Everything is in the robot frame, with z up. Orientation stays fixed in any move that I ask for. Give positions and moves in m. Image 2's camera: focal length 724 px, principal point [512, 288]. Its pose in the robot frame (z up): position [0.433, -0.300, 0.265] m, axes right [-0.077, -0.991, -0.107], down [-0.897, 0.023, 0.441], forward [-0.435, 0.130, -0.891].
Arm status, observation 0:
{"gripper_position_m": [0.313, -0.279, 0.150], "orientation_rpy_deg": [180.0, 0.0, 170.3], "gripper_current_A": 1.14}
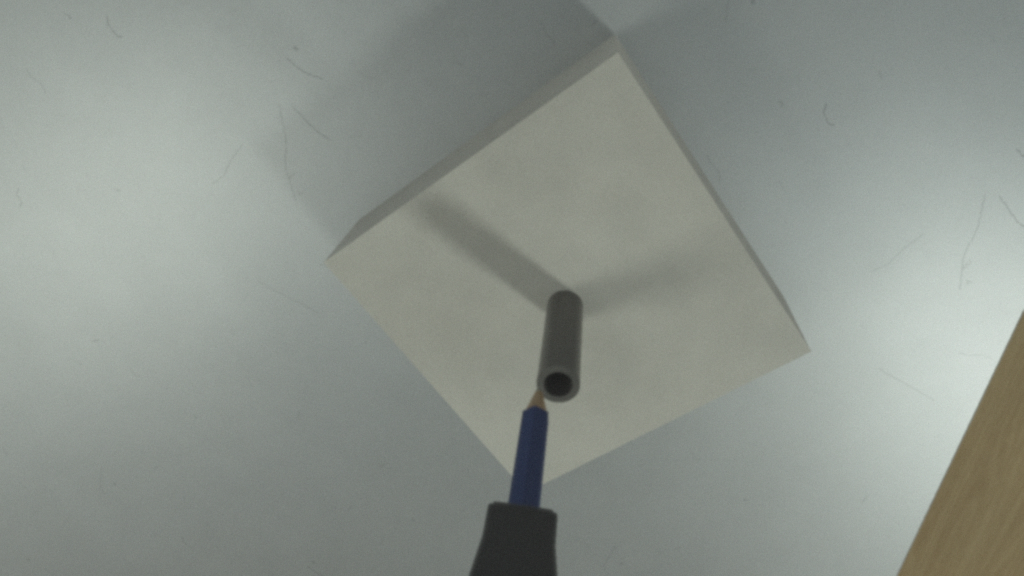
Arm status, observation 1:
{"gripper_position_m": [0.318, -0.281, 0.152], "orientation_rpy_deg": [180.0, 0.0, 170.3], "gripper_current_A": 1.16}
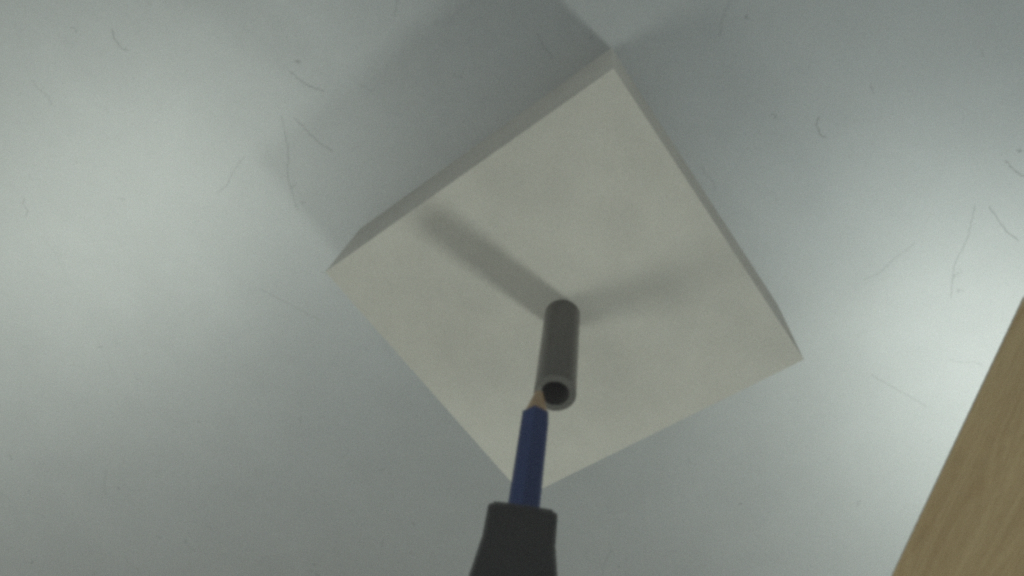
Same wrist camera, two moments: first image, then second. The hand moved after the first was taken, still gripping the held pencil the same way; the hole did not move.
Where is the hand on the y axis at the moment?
-0.281 m
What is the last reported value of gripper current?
1.16 A
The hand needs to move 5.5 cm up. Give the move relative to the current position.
[0.000, 0.000, 0.055]
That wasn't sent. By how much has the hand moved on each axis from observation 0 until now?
[0.005, -0.002, 0.002]
